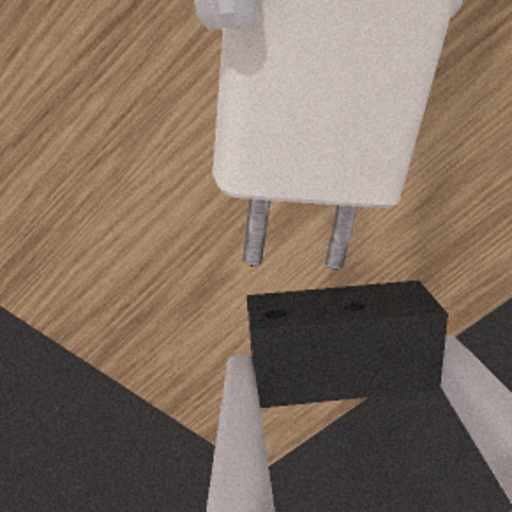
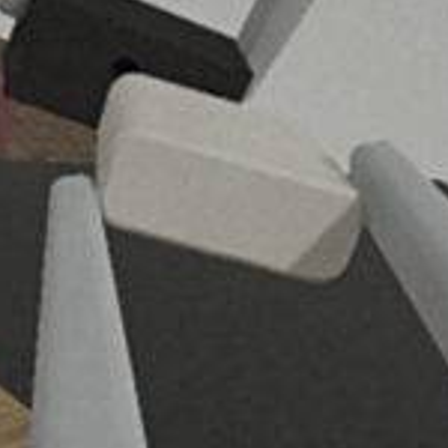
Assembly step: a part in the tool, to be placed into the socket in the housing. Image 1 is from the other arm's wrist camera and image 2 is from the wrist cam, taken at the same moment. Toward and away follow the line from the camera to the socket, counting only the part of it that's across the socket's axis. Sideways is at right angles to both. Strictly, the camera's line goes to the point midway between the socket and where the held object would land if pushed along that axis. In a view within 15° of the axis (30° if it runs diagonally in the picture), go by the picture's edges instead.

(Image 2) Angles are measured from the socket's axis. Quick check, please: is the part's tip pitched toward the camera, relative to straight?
No

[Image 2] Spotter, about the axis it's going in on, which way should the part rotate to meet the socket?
Clockwise

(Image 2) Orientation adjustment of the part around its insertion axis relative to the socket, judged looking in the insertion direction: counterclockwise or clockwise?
clockwise

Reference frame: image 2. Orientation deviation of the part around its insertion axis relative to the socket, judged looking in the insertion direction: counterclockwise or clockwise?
counterclockwise

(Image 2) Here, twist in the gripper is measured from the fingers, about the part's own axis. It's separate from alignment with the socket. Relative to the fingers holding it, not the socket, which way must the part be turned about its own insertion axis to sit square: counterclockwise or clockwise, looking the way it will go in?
Counterclockwise

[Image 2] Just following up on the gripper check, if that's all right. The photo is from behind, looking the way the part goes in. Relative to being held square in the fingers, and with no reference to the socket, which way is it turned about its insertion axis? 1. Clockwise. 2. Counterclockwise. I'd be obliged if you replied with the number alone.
1

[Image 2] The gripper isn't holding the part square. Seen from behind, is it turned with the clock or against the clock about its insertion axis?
It's turned with the clock.

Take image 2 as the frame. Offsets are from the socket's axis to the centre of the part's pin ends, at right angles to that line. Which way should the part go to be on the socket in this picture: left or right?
left

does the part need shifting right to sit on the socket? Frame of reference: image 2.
no

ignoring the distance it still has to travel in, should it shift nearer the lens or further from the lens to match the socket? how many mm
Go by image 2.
nearer the lens, 3.0 mm
